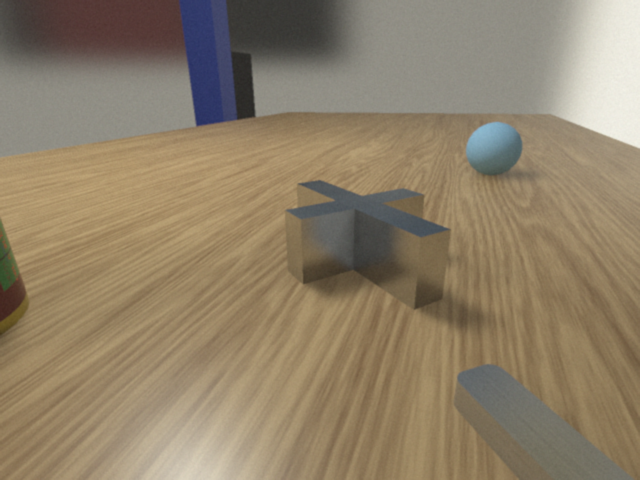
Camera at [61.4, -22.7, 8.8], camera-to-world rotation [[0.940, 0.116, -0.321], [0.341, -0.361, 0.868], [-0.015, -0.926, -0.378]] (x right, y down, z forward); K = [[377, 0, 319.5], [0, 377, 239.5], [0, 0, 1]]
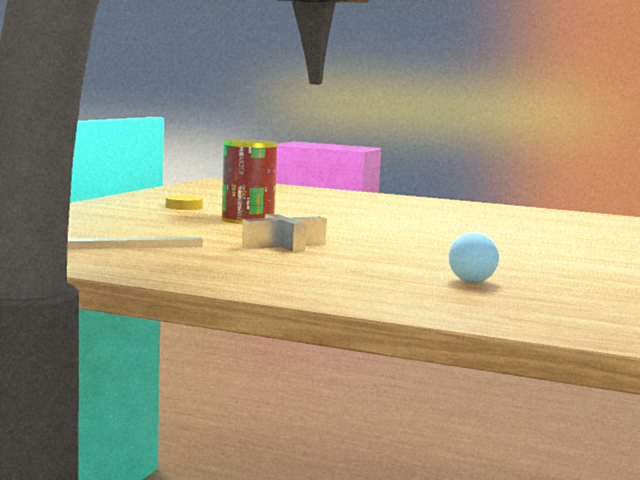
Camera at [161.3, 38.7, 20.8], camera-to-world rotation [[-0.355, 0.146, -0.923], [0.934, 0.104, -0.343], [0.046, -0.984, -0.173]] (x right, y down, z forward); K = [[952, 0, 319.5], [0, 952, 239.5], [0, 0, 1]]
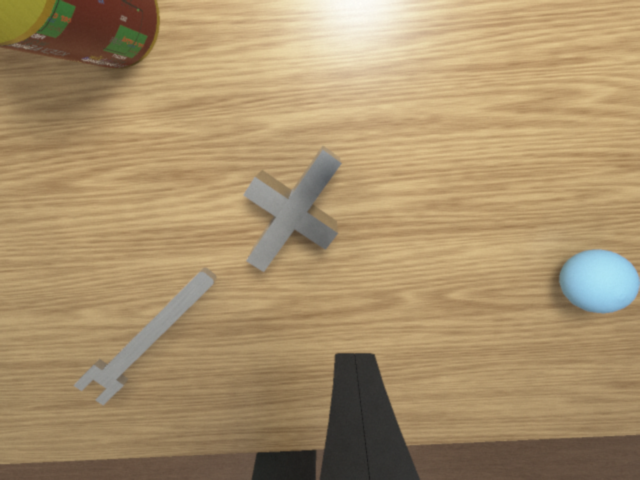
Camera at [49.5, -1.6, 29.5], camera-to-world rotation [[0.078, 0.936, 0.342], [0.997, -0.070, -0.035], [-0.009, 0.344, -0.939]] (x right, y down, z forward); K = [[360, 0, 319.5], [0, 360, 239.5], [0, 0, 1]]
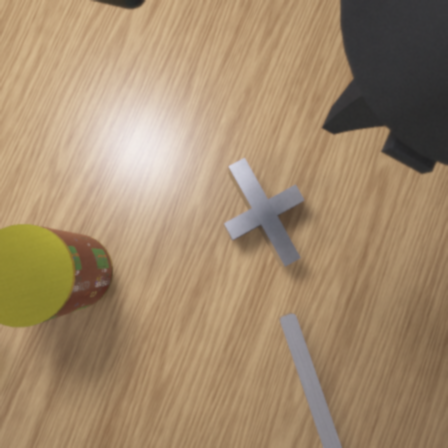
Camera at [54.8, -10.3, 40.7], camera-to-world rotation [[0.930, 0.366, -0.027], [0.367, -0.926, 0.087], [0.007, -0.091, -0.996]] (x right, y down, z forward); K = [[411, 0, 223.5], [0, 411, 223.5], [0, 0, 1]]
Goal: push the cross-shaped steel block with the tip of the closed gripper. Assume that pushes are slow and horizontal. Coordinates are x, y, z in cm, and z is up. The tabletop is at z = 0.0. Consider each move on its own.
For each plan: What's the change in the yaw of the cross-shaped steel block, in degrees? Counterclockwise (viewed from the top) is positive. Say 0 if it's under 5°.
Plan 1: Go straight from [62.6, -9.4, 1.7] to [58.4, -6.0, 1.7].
0
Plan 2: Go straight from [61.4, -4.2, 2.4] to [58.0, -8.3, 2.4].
-35
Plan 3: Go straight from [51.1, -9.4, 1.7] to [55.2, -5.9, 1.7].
0
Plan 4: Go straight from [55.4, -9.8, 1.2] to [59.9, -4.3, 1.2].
42
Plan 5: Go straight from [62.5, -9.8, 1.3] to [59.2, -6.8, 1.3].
0
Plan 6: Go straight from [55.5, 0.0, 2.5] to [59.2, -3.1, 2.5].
-29
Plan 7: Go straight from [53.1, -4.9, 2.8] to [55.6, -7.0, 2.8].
24
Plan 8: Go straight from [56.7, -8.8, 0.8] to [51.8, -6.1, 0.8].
-41
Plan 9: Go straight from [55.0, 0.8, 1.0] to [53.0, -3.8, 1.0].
34
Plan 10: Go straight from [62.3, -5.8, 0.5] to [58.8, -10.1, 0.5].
-33
